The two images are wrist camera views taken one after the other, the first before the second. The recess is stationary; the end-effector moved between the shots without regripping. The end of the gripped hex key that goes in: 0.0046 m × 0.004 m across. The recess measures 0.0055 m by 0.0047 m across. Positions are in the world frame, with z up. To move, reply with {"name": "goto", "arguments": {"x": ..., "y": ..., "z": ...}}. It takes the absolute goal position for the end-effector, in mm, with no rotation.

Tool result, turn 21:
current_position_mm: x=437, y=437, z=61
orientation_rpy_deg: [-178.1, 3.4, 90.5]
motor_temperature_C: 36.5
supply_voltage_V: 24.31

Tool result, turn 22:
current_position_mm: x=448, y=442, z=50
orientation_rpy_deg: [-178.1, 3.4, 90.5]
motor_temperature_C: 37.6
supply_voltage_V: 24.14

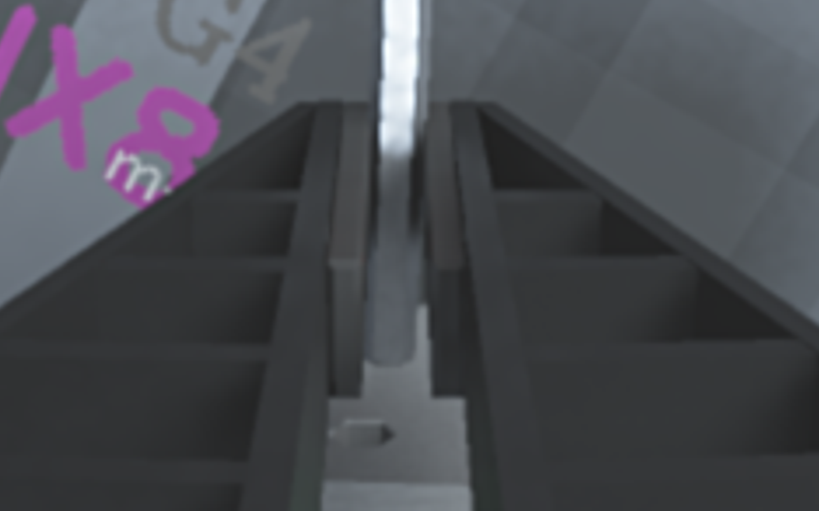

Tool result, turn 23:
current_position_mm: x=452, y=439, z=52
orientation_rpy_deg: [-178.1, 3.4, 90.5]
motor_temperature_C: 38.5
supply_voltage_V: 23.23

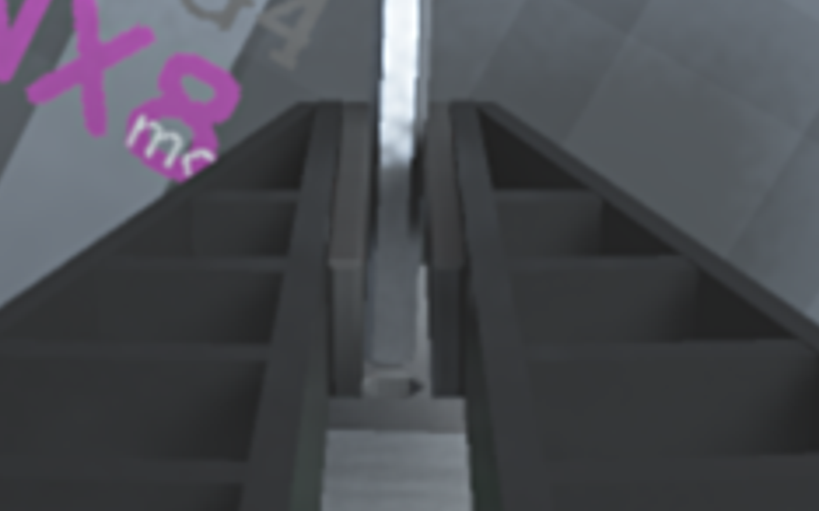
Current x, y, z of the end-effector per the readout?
x=452, y=439, z=52

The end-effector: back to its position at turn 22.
{"name": "goto", "arguments": {"x": 448, "y": 442, "z": 50}}

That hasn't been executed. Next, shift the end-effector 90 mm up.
{"name": "goto", "arguments": {"x": 452, "y": 439, "z": 142}}

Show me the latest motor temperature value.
38.5 C
